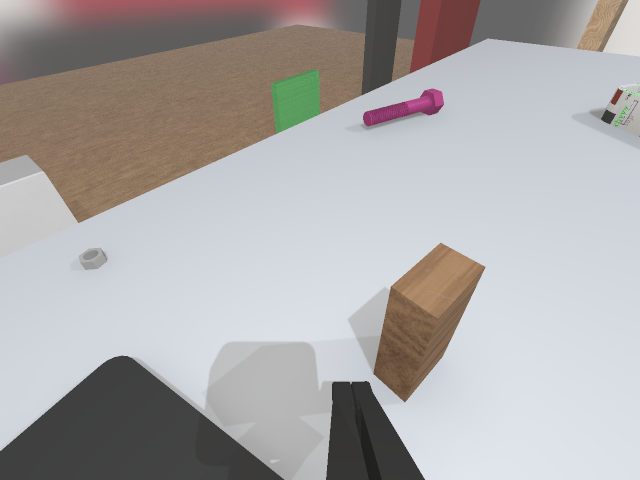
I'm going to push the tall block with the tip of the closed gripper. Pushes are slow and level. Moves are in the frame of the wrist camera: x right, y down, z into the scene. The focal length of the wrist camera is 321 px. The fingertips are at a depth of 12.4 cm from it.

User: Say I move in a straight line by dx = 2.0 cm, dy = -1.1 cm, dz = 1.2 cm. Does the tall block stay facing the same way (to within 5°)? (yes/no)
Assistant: yes

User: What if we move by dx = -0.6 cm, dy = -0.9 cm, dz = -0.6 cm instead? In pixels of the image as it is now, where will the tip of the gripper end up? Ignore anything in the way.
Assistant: (335, 382)

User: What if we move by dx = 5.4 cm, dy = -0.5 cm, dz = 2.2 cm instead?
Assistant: (464, 365)

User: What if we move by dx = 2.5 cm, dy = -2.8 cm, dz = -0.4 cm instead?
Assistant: (418, 330)

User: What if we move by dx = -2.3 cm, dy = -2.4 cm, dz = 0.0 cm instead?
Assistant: (290, 336)
